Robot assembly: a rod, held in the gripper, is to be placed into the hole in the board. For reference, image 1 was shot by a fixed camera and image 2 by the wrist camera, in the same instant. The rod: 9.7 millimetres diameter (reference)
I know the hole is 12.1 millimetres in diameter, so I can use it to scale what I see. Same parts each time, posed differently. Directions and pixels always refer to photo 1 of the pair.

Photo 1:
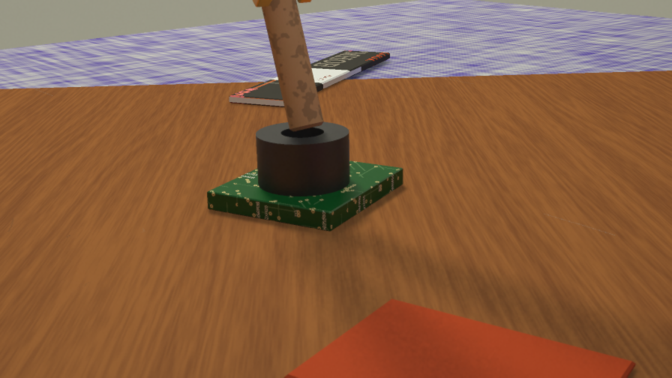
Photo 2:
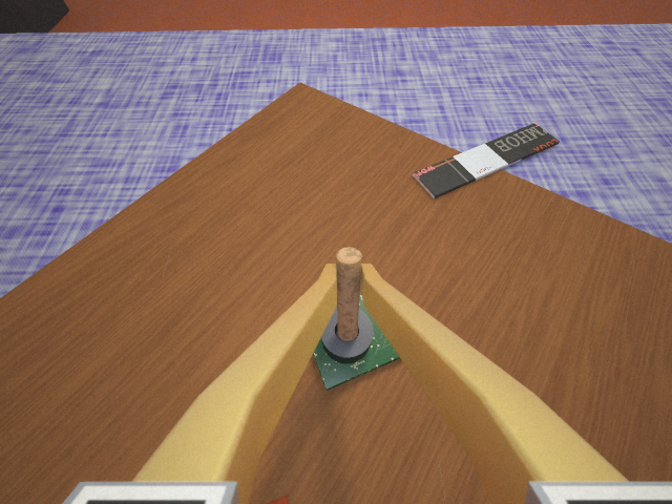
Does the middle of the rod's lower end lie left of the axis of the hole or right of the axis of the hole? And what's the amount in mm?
Right, 1.4 mm
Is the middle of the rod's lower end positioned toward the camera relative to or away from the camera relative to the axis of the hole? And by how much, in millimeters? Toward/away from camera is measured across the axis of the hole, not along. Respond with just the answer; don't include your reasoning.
Toward, 1.4 mm
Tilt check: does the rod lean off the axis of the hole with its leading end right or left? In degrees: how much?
Right, 11°
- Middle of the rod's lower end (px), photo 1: (307, 128)
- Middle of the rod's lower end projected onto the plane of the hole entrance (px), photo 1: (307, 133)
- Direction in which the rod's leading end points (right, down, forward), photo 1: [0.22, 0.97, 0.06]
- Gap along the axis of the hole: 1.4 mm

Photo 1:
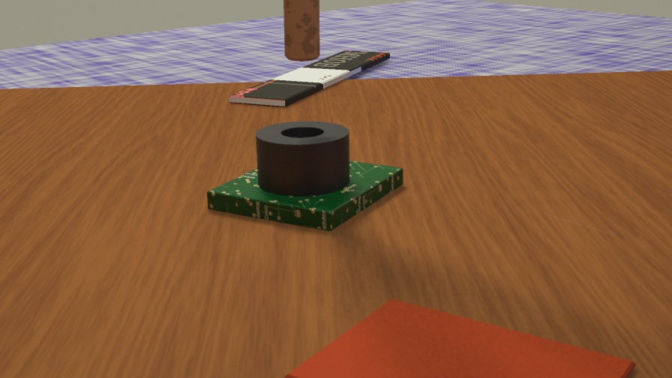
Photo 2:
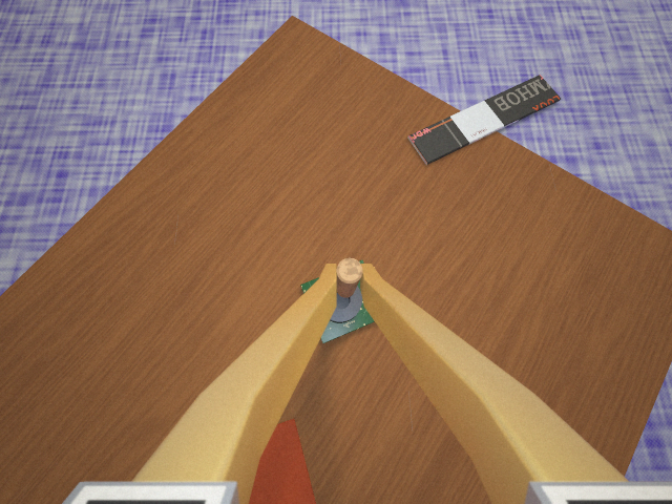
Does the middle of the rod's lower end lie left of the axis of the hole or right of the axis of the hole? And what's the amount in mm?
Right, 0.6 mm
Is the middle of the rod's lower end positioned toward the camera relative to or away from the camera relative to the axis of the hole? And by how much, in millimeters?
Away, 3.9 mm
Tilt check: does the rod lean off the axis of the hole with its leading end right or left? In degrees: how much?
Left, 1°
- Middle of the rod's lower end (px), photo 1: (302, 58)
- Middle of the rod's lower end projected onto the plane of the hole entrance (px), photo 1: (304, 128)
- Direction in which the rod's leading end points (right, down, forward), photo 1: [0.00, 0.94, 0.34]
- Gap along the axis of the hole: 20.0 mm
